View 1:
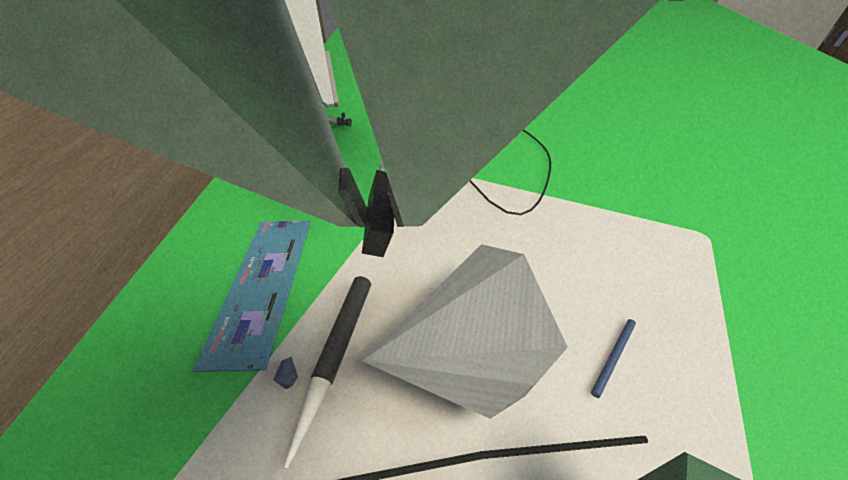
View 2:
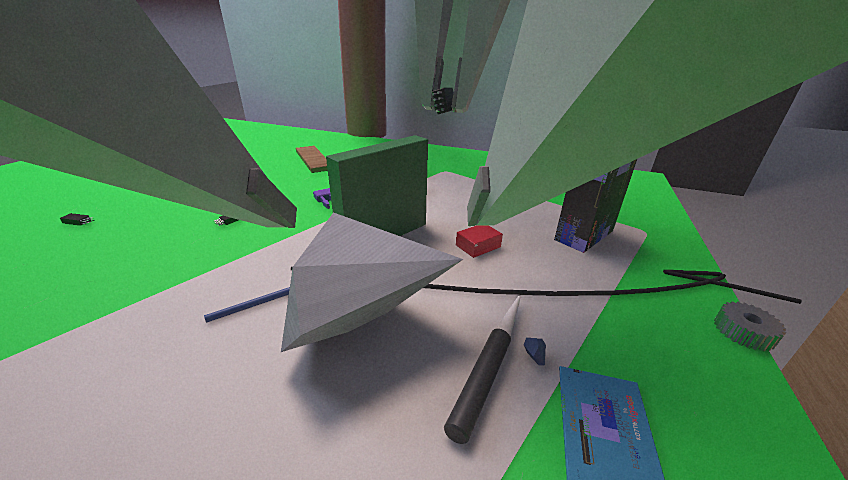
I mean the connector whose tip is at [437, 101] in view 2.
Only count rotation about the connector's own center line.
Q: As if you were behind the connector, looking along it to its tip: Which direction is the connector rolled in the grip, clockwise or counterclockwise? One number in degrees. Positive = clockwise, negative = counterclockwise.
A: 18.7
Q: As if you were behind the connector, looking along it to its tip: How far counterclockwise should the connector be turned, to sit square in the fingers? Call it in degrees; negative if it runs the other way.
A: 18.7
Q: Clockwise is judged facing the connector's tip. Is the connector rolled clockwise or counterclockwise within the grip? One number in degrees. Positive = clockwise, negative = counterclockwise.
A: -18.7
